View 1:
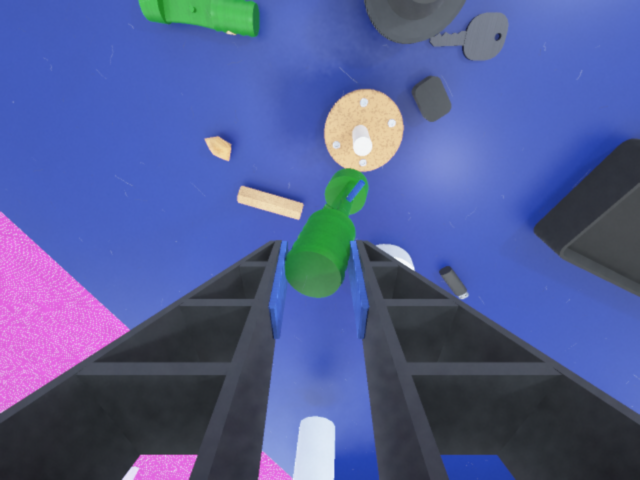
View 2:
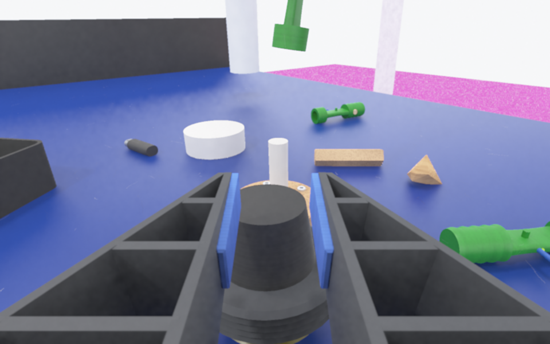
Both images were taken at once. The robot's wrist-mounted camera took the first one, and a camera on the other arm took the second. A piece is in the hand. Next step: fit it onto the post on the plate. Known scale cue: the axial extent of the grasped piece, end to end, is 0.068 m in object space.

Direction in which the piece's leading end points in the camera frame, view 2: [-0.13, 0.92, 0.38]
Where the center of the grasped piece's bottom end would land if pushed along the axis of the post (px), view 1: (348, 157)

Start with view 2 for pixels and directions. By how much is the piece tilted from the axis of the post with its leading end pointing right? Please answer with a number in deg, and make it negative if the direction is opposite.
-9

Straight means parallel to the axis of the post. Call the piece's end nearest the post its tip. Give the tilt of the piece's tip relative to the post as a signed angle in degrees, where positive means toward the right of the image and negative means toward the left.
-9°

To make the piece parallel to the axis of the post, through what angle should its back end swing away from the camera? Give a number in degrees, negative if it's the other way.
-2
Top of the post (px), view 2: (278, 141)
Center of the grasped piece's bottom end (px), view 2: (288, 49)

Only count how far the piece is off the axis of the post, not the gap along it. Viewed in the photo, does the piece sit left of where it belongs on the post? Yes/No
No

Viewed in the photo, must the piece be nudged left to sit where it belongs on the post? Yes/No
Yes
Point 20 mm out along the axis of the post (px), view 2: (277, 106)
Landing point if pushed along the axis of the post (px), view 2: (289, 136)
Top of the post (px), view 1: (362, 146)
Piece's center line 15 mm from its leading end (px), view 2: (293, 18)
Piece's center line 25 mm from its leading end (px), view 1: (339, 209)
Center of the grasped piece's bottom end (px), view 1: (348, 186)

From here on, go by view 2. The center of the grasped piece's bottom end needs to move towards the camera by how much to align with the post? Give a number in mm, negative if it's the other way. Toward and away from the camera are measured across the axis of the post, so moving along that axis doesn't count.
9

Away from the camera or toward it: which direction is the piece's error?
Away from the camera.
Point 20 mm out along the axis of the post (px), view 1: (364, 155)
